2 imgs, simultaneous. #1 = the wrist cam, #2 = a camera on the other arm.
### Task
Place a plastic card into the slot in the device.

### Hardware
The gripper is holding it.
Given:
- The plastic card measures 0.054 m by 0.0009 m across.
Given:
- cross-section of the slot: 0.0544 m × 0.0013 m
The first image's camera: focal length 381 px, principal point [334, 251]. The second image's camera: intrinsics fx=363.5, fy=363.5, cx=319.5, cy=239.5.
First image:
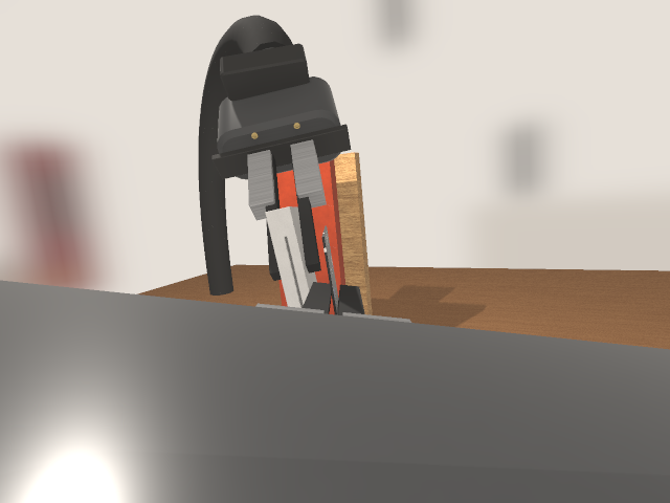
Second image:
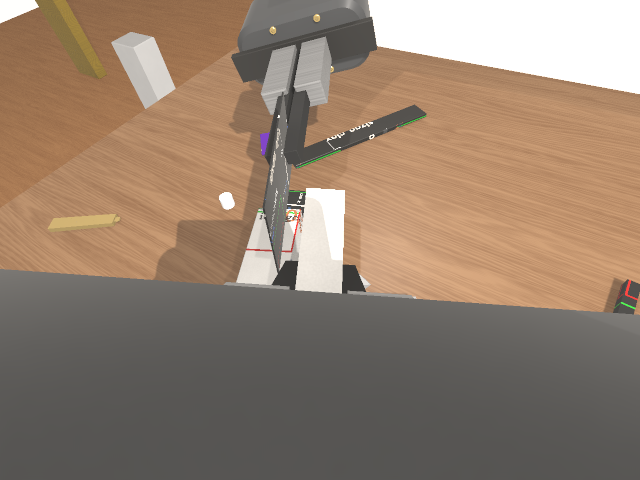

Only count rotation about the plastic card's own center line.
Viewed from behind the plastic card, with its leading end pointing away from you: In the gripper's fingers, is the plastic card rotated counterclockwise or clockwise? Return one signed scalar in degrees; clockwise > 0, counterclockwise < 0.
-15

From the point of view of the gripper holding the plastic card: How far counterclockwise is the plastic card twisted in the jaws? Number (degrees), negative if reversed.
15

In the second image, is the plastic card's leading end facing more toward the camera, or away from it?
toward

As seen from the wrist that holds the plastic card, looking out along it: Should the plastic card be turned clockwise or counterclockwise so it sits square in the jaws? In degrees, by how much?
clockwise, 15 degrees

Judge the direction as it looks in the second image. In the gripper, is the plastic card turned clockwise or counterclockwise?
clockwise
